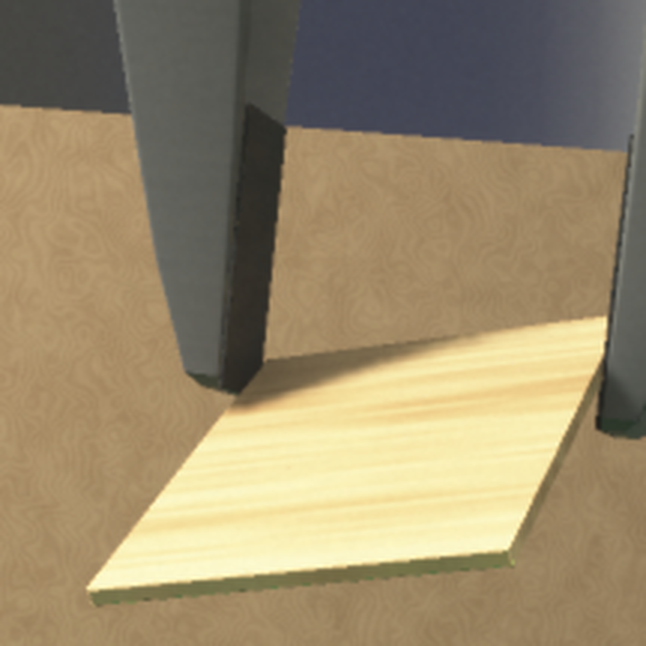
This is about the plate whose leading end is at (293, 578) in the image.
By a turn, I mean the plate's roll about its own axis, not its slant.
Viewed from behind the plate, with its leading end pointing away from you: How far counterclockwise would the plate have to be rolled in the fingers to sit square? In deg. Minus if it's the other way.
13
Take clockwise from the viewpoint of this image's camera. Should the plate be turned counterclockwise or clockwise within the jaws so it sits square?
Clockwise
